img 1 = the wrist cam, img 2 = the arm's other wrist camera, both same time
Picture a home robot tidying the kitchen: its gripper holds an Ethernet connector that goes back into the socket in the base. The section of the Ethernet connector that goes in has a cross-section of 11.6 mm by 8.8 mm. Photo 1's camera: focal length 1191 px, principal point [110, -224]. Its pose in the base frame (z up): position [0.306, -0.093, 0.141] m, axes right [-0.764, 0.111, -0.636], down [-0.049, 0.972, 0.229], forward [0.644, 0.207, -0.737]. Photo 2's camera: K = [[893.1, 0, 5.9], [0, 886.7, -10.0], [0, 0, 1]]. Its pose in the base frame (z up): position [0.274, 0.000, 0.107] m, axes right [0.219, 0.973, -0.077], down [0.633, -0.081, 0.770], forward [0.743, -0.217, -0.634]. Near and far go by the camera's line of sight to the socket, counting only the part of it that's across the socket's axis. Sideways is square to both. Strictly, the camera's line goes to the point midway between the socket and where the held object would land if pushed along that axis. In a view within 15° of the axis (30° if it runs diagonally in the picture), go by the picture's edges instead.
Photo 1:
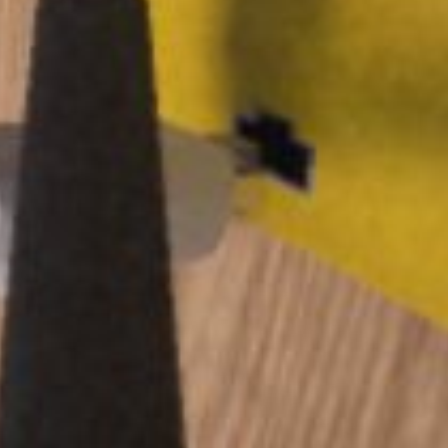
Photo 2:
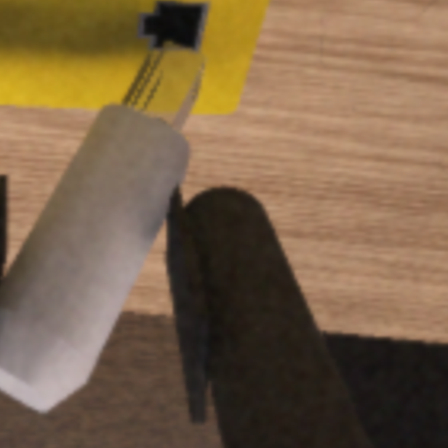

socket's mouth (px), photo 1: [271, 152]
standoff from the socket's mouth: 7.4 mm
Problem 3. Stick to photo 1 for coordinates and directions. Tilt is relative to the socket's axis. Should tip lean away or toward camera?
toward
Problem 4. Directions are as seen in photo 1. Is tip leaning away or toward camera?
away
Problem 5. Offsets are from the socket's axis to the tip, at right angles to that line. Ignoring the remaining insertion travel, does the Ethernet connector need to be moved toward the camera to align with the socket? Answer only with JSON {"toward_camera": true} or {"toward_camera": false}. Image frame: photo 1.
{"toward_camera": true}
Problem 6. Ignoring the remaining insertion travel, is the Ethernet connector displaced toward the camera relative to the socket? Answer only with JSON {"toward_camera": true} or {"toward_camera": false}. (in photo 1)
{"toward_camera": false}
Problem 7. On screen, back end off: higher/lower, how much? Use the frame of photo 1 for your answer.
Higher, 15°
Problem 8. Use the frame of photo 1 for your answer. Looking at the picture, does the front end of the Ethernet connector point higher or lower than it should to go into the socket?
lower
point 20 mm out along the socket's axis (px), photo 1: [186, 224]
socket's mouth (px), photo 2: [178, 26]
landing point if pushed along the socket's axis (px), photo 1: [264, 153]
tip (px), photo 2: [183, 67]
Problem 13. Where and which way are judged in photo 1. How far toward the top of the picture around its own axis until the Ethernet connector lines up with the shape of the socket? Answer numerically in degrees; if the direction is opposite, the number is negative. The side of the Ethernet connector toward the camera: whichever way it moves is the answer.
-1
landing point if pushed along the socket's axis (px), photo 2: [181, 30]
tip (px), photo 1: [234, 178]
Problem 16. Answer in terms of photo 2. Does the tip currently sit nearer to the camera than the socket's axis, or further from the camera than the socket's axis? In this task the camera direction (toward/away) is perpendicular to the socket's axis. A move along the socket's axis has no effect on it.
further
